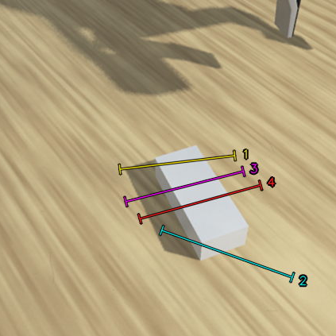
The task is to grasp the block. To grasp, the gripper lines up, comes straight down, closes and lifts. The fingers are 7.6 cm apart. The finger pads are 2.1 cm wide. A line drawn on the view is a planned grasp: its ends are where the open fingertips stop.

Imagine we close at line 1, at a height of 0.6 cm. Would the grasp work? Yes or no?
Yes
